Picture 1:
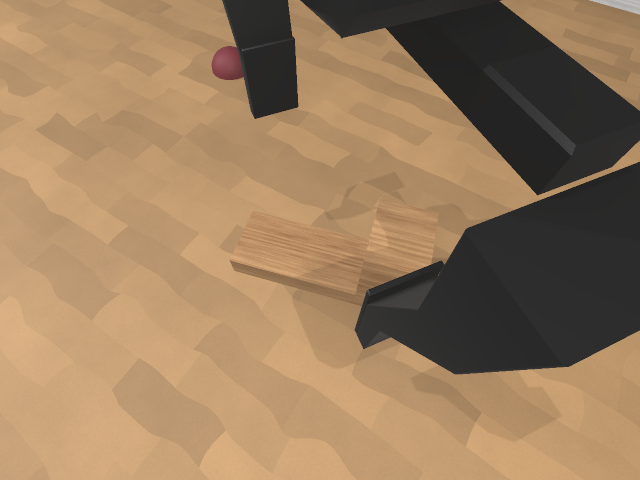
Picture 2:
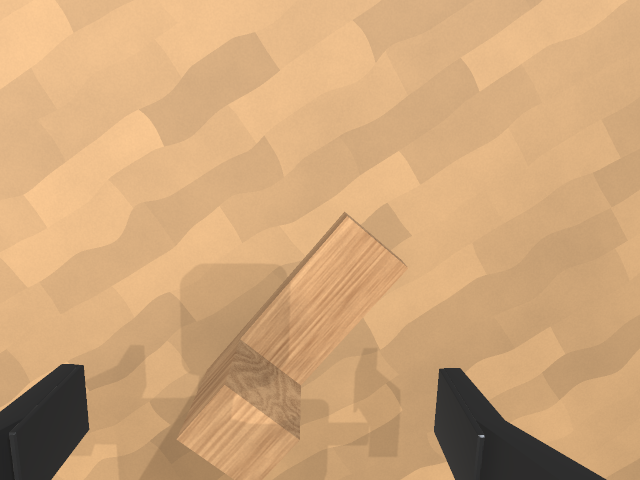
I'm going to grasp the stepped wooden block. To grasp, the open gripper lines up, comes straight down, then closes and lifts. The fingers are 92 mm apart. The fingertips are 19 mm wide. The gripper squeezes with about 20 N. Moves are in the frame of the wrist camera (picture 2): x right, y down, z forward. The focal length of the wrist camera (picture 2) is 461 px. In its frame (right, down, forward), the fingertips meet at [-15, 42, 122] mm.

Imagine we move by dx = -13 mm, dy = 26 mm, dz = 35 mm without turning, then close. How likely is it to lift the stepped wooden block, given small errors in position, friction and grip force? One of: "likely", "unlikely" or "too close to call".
too close to call

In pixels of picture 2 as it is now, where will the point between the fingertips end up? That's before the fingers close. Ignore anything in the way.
[239, 439]

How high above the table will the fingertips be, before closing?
48 mm

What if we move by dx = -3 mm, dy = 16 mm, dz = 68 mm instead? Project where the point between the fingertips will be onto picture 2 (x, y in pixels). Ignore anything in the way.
[275, 381]

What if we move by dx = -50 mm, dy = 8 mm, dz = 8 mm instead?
[89, 417]

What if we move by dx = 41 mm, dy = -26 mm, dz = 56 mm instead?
[387, 280]

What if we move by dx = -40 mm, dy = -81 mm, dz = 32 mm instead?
[155, 123]
